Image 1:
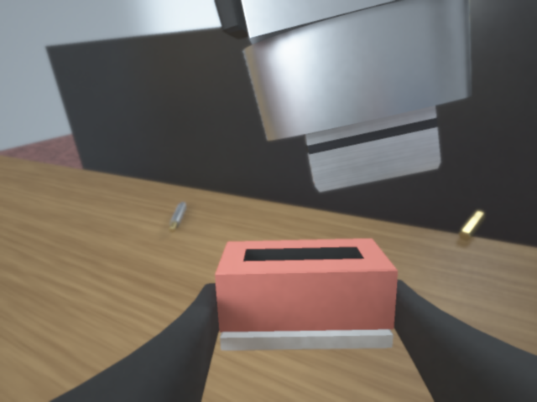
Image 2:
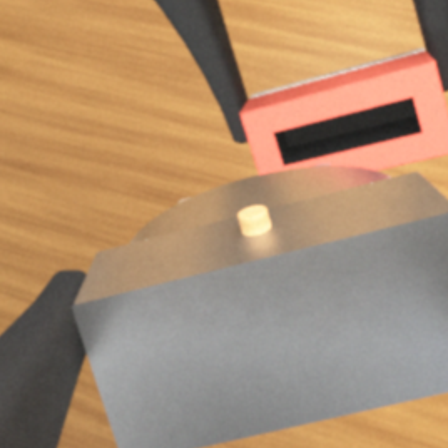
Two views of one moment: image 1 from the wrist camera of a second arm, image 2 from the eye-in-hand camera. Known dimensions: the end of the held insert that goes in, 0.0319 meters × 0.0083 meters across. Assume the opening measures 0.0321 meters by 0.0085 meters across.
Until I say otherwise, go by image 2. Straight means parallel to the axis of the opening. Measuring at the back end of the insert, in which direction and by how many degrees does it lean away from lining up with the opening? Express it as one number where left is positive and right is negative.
-10°
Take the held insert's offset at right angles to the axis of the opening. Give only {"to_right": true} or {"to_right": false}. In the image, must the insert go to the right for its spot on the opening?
{"to_right": true}
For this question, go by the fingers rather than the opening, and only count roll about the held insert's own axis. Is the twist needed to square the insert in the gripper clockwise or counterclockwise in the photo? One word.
clockwise
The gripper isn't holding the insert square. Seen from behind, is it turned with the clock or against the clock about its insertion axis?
It's turned against the clock.
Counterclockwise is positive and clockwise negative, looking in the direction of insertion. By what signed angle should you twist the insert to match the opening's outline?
+2°
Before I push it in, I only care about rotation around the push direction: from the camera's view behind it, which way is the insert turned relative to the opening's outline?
Clockwise
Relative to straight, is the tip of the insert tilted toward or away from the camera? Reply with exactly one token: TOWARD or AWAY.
AWAY
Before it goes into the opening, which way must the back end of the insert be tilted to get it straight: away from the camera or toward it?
The back end must be tilted 4° away from the camera.
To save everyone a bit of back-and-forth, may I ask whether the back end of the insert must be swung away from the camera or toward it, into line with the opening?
Away
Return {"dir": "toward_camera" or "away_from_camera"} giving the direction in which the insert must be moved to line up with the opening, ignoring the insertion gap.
{"dir": "toward_camera"}
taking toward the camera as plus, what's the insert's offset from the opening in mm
-11.9 mm
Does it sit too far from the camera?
Yes.
